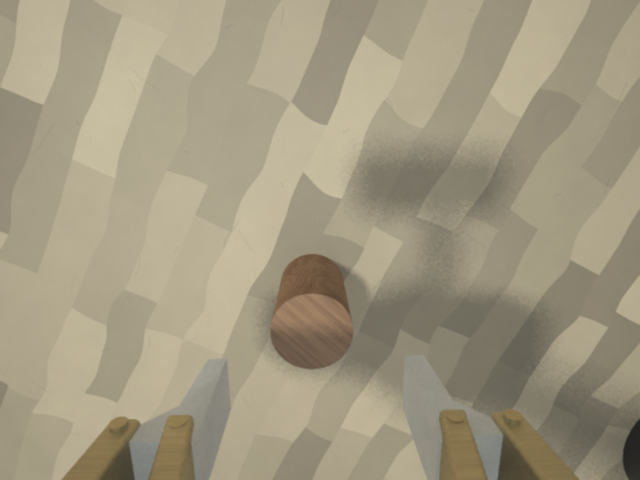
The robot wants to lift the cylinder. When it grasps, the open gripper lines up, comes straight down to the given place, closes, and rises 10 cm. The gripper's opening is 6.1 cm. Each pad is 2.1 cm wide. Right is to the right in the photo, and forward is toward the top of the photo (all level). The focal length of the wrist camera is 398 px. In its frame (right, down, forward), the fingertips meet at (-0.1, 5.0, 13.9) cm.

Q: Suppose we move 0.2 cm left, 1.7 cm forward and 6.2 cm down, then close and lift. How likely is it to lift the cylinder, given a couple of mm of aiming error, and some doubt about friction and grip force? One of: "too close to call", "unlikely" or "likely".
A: too close to call

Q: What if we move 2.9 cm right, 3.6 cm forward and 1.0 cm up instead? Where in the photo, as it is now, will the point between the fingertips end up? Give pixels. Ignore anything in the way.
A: (413, 297)

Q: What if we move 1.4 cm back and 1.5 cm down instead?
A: (316, 392)

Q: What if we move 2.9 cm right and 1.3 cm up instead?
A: (409, 407)

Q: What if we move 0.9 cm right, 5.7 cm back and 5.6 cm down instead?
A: (333, 414)
